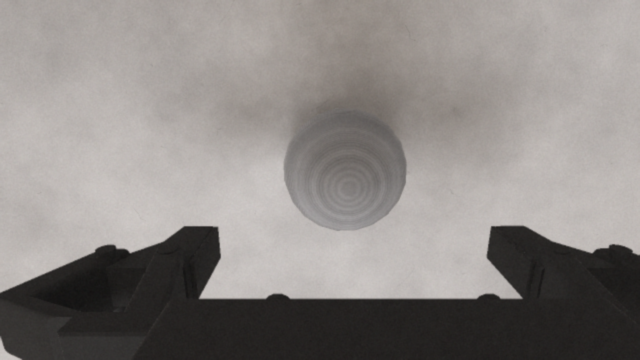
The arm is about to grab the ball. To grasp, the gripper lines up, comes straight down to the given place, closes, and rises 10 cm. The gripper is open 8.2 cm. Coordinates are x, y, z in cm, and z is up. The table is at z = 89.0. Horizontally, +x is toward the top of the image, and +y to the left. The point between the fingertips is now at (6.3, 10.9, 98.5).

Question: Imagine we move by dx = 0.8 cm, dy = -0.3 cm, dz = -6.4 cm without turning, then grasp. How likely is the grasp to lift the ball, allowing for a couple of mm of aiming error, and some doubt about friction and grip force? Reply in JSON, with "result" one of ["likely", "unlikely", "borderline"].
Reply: {"result": "likely"}

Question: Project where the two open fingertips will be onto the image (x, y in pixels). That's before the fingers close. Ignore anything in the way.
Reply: (262, 163) and (436, 163)

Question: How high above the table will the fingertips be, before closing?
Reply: 3.1 cm

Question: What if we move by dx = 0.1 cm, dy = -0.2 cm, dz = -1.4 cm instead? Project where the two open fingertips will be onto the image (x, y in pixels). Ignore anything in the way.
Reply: (236, 221) and (475, 221)

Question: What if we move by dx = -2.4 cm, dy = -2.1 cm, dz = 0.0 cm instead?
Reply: (290, 307) and (543, 307)

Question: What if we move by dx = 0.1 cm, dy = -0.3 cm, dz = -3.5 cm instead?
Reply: (251, 199) and (456, 199)
